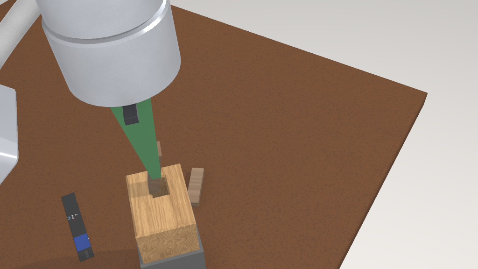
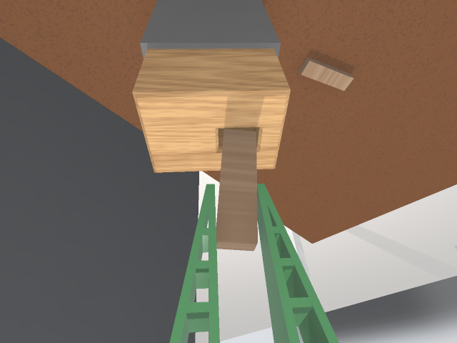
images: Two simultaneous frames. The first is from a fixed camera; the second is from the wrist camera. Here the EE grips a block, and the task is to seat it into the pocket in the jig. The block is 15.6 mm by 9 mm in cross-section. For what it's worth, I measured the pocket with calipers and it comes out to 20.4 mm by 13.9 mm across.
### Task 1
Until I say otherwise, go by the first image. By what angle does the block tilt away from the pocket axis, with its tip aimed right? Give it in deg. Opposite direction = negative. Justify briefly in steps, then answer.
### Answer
Tip at [153, 186]
10 mm back along its center line: [153, 180]
If it were straight, that would be at [151, 179]
The difference has a component of 1.7 px right
At about 1.16 px/mm, that's 1.7 / 1.16 = 1.5 mm
Its back end leans asin(1.5 / 10) = 9° that way, so its tip points left
Answer: -9
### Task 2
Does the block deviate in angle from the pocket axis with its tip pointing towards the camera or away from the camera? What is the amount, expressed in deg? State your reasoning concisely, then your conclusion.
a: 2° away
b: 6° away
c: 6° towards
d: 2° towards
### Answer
If it were straight, the block would be seen about 39° from end-on
It's seen about 33° from end-on
Its back end leans 39 - 33 = 6° towards the camera, so its tip points away from the camera
Answer: b
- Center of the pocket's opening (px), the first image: [158, 186]
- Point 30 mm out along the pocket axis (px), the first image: [153, 164]
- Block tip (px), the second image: [239, 135]
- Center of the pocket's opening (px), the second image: [238, 140]
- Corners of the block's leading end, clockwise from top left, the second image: [224, 128], [255, 131], [252, 142], [224, 139]
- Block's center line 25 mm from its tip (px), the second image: [237, 178]
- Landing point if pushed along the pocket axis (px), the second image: [239, 133]
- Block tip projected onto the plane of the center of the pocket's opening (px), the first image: [153, 187]
